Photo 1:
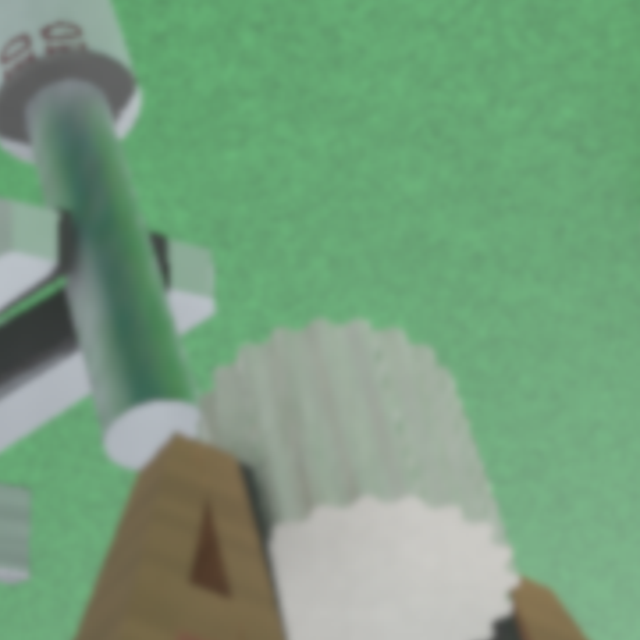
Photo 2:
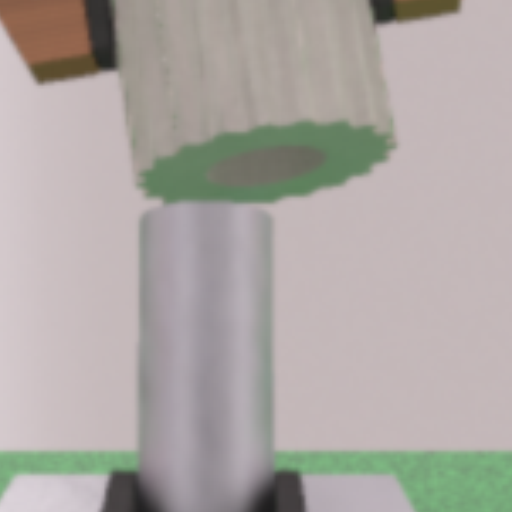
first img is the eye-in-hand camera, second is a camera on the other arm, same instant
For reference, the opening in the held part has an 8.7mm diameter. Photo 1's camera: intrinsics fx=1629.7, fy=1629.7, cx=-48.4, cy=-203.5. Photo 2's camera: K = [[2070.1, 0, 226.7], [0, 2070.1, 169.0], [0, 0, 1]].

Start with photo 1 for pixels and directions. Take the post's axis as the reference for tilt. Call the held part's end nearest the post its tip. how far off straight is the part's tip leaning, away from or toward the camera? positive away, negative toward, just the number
+6°

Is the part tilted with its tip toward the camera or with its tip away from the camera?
It's tilted 6° with its tip away from the camera.

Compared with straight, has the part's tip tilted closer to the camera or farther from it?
Farther from the camera.

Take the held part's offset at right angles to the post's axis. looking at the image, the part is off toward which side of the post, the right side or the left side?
the right side

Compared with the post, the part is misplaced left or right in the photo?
Right

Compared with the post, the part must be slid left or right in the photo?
Left

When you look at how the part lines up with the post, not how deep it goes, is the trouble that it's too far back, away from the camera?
No

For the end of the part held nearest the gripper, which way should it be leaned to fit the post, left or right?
right

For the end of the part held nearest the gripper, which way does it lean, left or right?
left

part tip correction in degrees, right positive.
-6
